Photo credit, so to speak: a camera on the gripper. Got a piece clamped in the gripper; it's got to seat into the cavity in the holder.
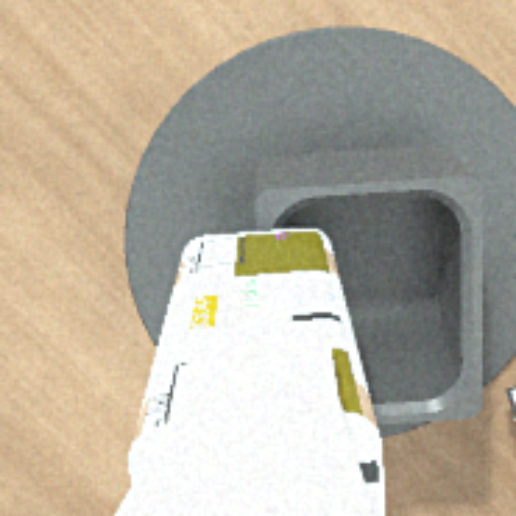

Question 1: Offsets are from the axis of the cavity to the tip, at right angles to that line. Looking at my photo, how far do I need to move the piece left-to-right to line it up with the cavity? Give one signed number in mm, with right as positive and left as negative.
+23.6 mm

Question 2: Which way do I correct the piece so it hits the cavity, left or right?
right
